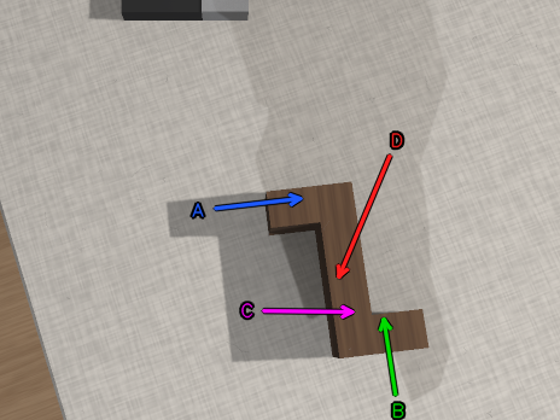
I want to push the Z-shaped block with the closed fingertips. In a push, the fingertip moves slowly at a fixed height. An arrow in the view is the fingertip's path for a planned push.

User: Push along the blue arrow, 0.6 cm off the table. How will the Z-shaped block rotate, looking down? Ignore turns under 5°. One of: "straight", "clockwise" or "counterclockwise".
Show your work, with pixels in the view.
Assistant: The push goes from (215, 208) to (300, 198).
In the view, it goes mostly right.
The center of mass is at (341, 270).
The push's line passes above the center of mass.
Pushing right, above the center of mass, turns it clockwise.
Answer: clockwise
